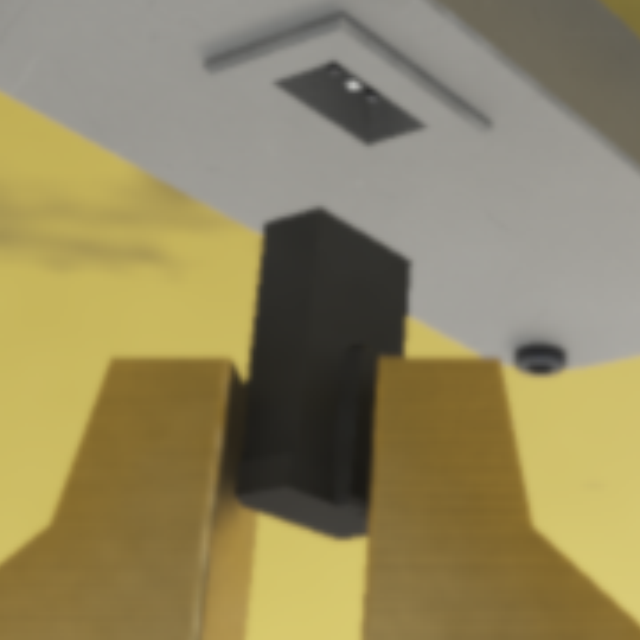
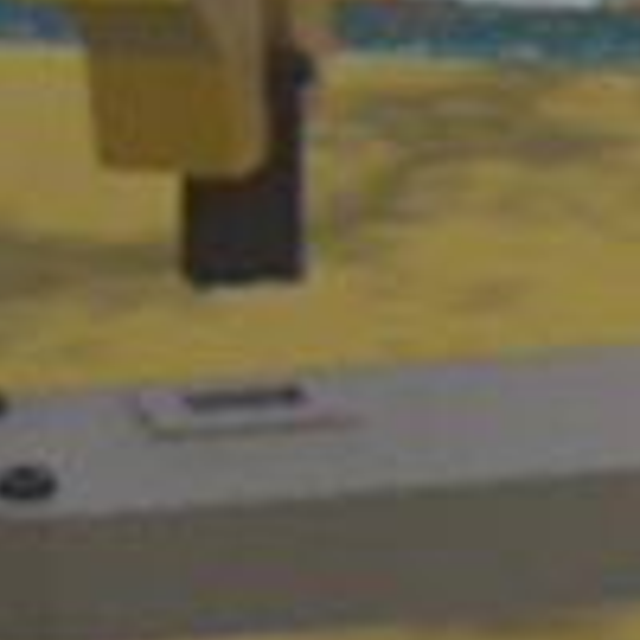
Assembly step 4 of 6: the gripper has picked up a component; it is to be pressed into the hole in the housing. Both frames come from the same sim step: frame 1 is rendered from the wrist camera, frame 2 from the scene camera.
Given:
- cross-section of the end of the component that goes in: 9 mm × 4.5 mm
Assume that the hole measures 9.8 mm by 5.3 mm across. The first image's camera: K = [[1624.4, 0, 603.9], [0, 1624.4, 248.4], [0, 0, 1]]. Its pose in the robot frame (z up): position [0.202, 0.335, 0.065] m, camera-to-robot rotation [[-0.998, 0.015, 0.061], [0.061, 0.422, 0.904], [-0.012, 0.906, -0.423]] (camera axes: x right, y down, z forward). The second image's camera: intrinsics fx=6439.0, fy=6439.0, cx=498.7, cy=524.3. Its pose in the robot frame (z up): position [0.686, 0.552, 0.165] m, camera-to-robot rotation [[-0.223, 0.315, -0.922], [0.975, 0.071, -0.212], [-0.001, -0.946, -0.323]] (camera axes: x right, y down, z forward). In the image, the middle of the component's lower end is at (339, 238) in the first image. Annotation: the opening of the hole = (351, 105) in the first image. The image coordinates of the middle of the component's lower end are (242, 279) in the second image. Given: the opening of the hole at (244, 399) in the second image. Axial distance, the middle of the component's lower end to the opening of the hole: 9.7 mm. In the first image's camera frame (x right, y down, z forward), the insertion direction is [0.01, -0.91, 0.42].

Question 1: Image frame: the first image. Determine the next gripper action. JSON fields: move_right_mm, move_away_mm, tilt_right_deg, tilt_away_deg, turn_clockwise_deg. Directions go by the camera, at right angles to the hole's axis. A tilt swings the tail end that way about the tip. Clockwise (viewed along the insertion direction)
{"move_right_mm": 0.0, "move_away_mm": 0.0, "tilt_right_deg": 0, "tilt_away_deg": 0, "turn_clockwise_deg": 0}
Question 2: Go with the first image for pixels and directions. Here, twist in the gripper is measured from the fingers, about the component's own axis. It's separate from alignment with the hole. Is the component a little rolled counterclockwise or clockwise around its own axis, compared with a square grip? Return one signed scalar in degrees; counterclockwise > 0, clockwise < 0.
+31
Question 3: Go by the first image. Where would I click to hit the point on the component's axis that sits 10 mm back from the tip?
(326, 388)
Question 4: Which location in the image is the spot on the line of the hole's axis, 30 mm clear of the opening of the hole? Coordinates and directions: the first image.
(311, 557)
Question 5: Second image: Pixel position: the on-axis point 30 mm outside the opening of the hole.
(238, 24)
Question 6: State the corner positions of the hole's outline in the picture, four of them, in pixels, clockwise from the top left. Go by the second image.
(175, 394), (297, 384), (313, 404), (190, 414)
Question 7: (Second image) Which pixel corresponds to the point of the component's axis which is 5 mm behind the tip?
(241, 217)
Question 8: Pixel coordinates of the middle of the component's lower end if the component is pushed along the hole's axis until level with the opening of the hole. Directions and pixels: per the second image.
(244, 399)
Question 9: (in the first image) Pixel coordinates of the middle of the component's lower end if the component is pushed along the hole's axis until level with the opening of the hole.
(351, 105)
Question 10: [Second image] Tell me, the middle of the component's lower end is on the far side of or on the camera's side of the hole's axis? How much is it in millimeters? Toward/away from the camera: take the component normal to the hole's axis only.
0 mm
